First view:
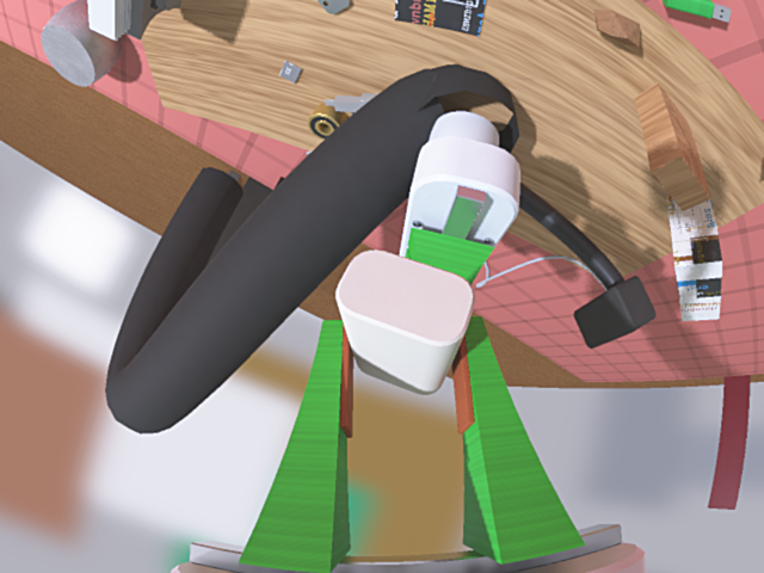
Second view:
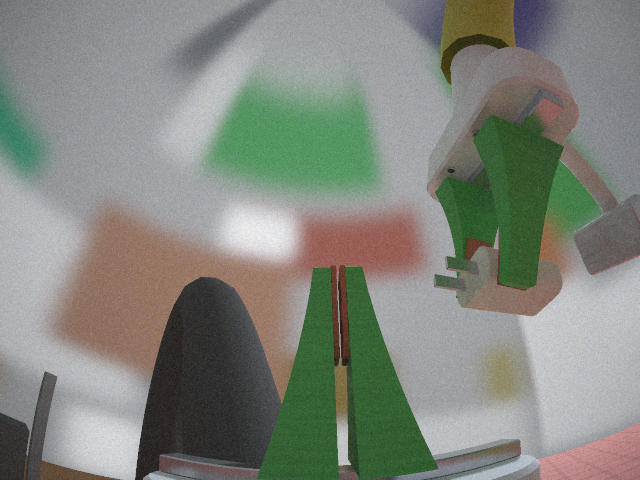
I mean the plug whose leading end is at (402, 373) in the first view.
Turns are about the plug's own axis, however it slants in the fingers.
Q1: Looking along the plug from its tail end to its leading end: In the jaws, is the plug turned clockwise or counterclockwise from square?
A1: Clockwise
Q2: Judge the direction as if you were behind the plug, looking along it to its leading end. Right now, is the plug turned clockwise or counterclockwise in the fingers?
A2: Clockwise
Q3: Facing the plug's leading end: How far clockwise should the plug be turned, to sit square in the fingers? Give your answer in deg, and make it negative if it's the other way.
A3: 23.7
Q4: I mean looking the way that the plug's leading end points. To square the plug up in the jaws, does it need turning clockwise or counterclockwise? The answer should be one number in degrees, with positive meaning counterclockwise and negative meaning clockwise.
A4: 23.7
